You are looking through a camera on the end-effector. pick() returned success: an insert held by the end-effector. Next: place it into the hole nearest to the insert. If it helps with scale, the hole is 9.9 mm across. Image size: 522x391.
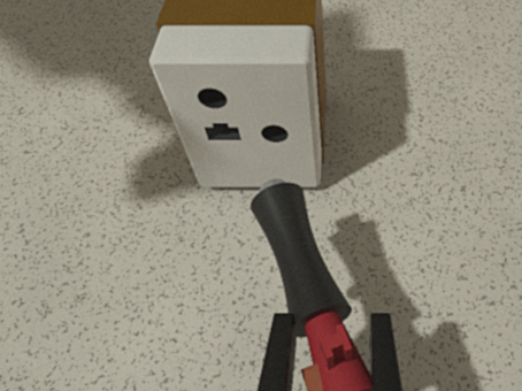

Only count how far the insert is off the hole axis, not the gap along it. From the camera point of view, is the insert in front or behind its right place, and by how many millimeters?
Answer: In front, 5.7 mm

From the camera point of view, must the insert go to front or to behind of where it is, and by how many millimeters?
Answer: To behind, 5.7 mm

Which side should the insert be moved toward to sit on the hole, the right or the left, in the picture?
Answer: left

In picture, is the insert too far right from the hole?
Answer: Yes

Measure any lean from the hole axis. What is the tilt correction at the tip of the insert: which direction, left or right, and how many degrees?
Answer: Right, 21.3°

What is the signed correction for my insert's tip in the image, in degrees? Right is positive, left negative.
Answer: 21.3°

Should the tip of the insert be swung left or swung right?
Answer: It should be swung right.
